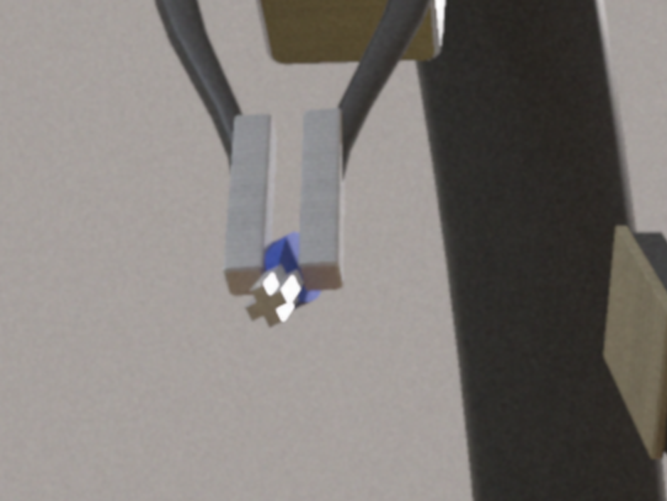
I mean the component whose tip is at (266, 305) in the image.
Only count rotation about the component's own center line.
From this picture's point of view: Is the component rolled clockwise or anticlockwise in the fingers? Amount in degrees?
22 degrees anticlockwise
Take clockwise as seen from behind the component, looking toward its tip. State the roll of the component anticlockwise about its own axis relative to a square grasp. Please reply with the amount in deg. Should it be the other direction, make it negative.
-22
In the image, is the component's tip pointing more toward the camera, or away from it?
toward
